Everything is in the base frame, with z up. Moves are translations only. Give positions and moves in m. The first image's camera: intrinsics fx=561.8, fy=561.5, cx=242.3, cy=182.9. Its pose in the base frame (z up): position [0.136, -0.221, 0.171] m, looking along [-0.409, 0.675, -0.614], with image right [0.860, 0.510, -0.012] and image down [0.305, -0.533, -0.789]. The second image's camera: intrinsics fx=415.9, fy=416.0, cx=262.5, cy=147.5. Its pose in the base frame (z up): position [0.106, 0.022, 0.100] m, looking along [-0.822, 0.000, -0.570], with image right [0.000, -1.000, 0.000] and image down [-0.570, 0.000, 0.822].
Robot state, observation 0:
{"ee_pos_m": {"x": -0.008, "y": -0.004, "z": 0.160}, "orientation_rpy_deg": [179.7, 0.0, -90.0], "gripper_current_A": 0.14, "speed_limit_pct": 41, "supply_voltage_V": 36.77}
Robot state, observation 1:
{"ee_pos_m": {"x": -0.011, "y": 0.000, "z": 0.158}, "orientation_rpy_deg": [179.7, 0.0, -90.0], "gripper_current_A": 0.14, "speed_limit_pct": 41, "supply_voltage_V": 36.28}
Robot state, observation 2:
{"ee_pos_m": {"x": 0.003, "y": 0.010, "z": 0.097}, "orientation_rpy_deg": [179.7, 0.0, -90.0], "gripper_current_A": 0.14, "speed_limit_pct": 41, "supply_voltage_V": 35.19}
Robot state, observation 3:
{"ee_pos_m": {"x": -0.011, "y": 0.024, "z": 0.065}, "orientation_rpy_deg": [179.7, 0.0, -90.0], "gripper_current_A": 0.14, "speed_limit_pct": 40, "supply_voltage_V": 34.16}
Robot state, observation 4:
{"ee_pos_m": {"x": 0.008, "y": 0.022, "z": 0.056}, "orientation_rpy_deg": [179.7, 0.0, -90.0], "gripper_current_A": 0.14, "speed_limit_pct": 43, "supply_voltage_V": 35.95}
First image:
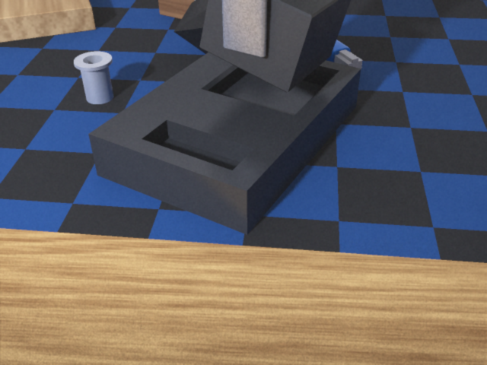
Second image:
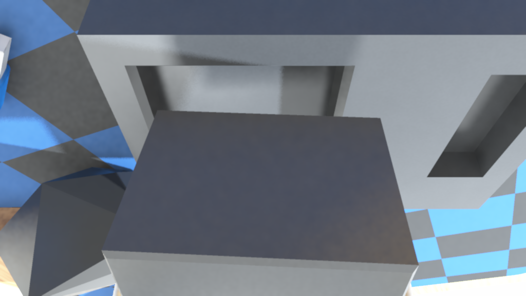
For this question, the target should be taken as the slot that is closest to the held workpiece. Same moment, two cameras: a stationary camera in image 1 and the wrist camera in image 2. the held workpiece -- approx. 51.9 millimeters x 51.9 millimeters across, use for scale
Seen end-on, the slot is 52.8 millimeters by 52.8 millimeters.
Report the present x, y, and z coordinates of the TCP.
{"x": 0.008, "y": 0.022, "z": 0.056}
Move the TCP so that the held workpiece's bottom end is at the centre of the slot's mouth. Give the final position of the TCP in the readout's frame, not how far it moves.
{"x": 0.008, "y": 0.029, "z": 0.038}
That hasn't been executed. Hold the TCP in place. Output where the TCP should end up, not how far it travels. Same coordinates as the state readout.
{"x": 0.008, "y": 0.022, "z": 0.056}
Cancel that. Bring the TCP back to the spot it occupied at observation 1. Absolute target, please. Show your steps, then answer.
Now at {"x": 0.008, "y": 0.022, "z": 0.056}
Move by {"x": -0.019, "y": -0.022, "z": 0.102}
x: 0.008 - 0.019 = -0.011
y: 0.022 - 0.022 = 0.000
z: 0.056 + 0.102 = 0.158
=> {"x": -0.011, "y": 0.000, "z": 0.158}
